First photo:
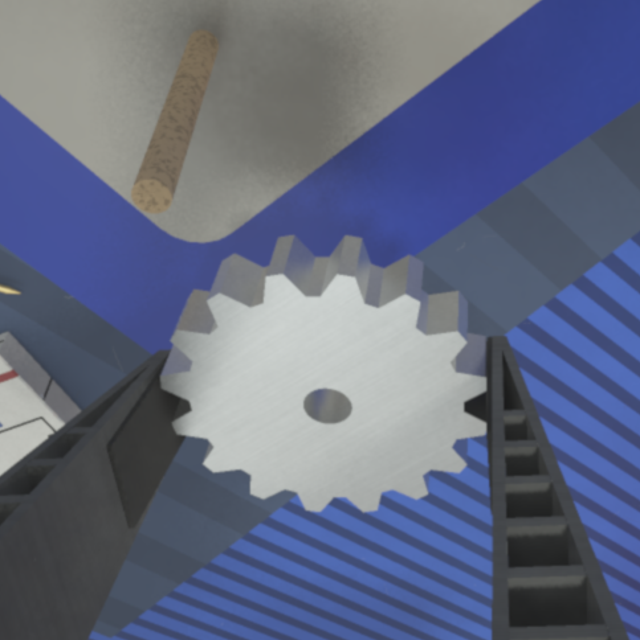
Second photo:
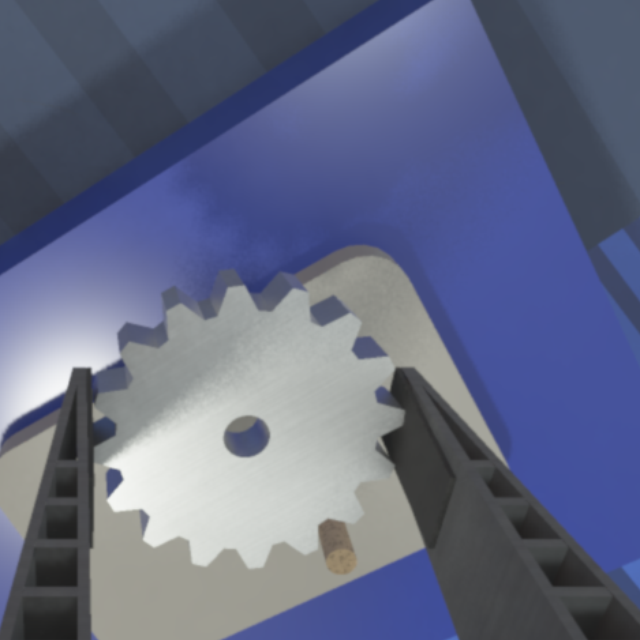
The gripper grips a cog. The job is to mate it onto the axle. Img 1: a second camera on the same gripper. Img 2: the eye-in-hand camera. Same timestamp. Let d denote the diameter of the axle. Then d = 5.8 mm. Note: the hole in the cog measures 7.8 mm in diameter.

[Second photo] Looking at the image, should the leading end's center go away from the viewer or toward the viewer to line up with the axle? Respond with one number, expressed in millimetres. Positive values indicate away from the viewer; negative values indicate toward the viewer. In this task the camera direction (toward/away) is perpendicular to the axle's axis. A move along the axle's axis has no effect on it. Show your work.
The second photo: leading end at [236, 412], axle at [341, 562]
The first photo: leading end at [335, 364], axle at [151, 196]
Let g be the gap along the axis, d the offset away from the second photo's camera, and s the offset to the right in the second photo
s ≈ -12.3 mm
In the second photo it looks -29.6 mm out along the axis: 0.54 g + 0.84 d + 0.05 s = -29.6
In the first photo it looks 16.5 mm out along the axis: 0.53 g - 0.58 d + 0.62 s = 16.5
Solving: g = 4.6 mm, d = -37.4 mm
=> 37.4

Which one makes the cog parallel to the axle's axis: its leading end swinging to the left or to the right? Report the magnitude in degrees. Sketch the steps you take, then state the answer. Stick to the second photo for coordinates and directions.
Leading end at [236, 412]
10 mm back along its center line: [246, 435]
If it were straight, that would be at [240, 435]
The difference has a component of 5.8 px to the right
At about 6.05 px/mm, that's 5.8 / 6.05 = 1.0 mm
Its rear end leans asin(1.0 / 10) = 6° that way, so its leading end points to the left
=> 6° right

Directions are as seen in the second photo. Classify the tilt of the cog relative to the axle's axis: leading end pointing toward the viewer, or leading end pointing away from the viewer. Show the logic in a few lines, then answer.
Leading end at [236, 412]
10 mm back along its center line: [246, 435]
If it were straight, that would be at [240, 435]
The difference has a component of 2.1 px away from the viewer
At about 5.45 px/mm, that's 2.1 / 5.45 = 0.4 mm
Its rear end leans asin(0.4 / 10) = 2° that way, so its leading end points toward the viewer
=> Toward
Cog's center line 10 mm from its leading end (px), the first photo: [328, 404]
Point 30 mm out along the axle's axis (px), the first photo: [109, 319]
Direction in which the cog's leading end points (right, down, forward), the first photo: [-0.01, -0.63, 0.78]
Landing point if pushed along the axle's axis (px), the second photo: [235, 402]
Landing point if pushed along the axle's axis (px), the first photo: [336, 346]
